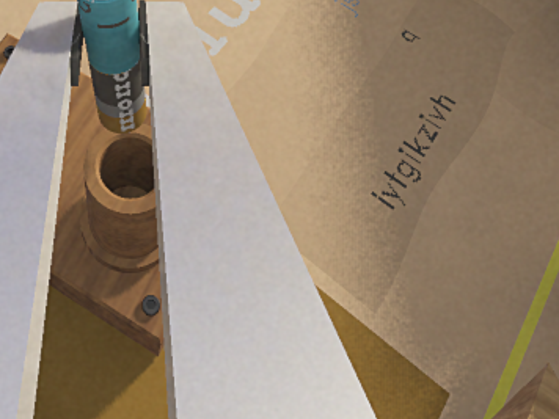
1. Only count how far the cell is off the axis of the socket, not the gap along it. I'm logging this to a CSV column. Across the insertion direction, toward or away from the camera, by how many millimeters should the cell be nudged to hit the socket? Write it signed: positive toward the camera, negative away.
9
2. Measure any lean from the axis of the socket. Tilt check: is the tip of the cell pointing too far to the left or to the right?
right
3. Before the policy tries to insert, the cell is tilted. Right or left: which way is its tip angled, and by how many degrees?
Right, 4 degrees
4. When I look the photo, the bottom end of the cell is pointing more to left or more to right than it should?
right
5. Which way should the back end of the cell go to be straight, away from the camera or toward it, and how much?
Toward the camera, 4 degrees.
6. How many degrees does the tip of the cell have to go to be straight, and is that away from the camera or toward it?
4°, away from the camera
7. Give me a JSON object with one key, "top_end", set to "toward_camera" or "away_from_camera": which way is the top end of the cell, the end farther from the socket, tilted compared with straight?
{"top_end": "away_from_camera"}
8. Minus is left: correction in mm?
2 mm
